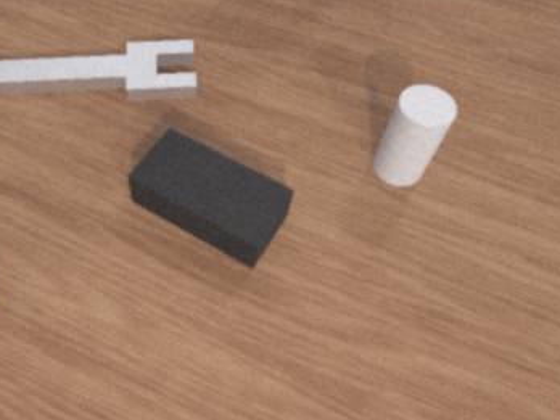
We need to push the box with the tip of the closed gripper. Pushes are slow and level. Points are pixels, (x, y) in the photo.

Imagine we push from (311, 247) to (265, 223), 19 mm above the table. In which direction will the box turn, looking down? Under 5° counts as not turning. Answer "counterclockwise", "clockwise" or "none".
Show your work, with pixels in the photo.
In the photo, it goes mostly left.
The center of mass is at (209, 196).
The push's line passes through the center of mass.
Pushing left, through the center of mass, slides it with almost no turn.
Answer: none
